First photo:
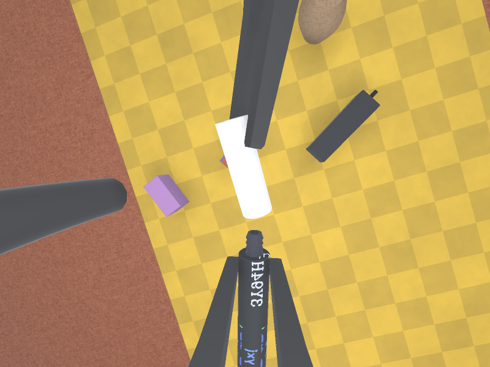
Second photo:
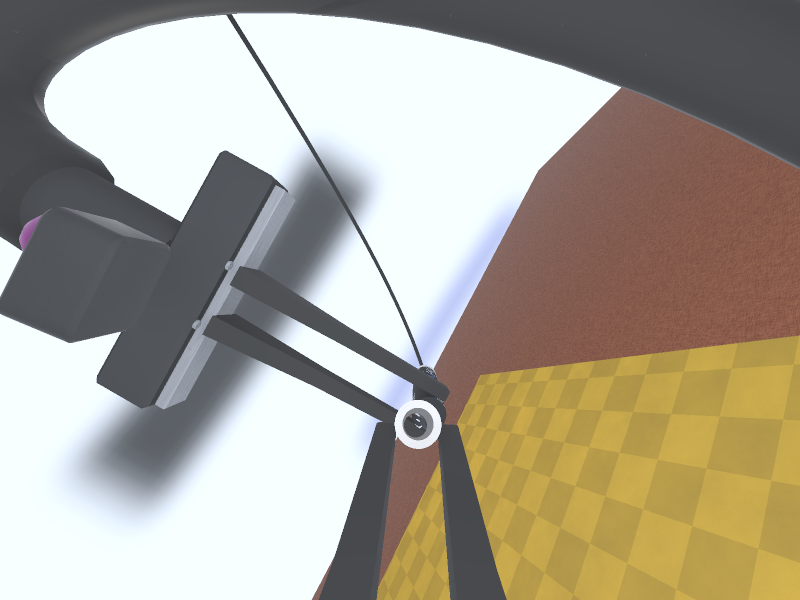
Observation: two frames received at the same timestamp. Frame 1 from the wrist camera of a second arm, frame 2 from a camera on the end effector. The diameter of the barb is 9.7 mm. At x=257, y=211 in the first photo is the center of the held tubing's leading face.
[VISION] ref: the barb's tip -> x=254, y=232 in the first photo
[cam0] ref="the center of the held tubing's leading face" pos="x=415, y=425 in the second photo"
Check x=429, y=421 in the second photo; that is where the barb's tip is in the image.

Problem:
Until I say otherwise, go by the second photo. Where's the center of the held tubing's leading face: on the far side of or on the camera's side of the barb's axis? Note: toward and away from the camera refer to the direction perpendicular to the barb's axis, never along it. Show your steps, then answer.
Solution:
The second photo: leading end at x=415, y=425, barb at x=429, y=421
The first photo: leading end at x=257, y=211, barb at x=254, y=232
Let g be the gap along the axis, d the offset away from the second photo's camera, and s the offset to the right in the second photo
s ≈ -6.7 mm
In the second photo it looks 0.9 mm out along the axis: 0.29 g + 0.96 d + 0.06 s = 0.9
In the first photo it looks 10.4 mm out along the axis: 0.92 g + 0.2 d + 0.32 s = 10.4
Solving: g = 14.3 mm, d = -3.0 mm
So: camera's side

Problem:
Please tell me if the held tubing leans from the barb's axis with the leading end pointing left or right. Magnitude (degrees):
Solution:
2° left

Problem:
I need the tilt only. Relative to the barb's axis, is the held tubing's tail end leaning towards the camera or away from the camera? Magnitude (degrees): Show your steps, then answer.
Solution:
Leading end at x=415, y=425
30 mm back along its center line: x=416, y=424
If it were straight, that would be at x=415, y=450
The difference has a component of 24.9 px towards the camera
At about 2.76 px/mm, that's 24.9 / 2.76 = 9.0 mm
Its tail end leans asin(9.0 / 30) = 17° that way, so its leading end points away from the camera
So: 17° towards
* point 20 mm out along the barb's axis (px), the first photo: x=255, y=197
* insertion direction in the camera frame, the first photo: [-0.01, 0.98, 0.19]
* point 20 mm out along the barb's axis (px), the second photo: x=431, y=435
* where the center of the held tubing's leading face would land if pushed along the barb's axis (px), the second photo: x=415, y=416
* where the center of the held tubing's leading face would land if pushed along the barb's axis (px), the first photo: x=256, y=237

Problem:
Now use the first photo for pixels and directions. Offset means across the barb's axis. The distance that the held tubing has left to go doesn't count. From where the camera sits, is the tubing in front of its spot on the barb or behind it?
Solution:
in front

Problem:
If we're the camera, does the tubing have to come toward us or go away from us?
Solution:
away from us

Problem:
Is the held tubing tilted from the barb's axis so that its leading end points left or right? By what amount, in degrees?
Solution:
16° right

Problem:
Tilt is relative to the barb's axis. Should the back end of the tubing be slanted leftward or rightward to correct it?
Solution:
It should be slanted rightward.
